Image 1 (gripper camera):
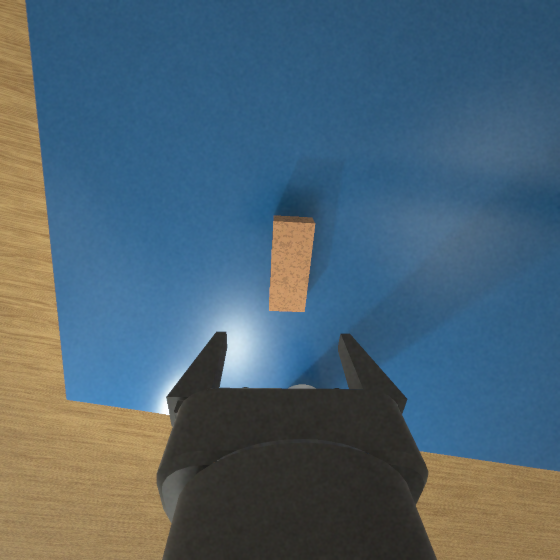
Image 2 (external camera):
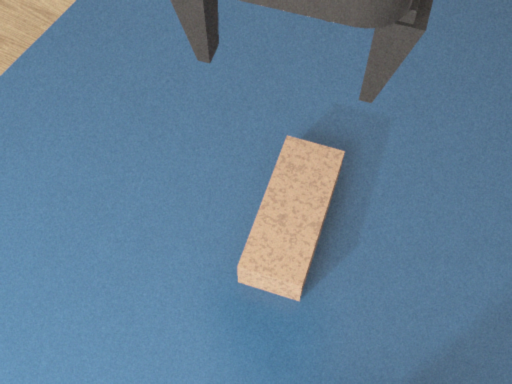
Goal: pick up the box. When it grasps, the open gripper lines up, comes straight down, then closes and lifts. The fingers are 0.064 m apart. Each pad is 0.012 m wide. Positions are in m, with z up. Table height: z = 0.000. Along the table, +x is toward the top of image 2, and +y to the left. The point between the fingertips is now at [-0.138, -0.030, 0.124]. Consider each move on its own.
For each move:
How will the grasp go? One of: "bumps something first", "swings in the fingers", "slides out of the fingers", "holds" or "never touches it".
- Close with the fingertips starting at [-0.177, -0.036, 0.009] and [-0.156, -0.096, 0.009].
bumps something first
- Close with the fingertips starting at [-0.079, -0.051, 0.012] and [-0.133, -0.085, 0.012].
slides out of the fingers
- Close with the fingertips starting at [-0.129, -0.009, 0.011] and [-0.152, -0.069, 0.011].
holds
